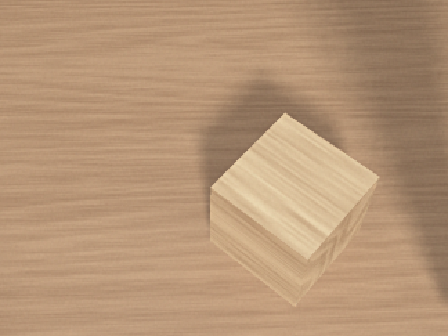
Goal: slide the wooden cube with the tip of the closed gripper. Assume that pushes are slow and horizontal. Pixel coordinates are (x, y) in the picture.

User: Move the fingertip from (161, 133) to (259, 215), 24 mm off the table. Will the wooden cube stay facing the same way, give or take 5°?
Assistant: No.
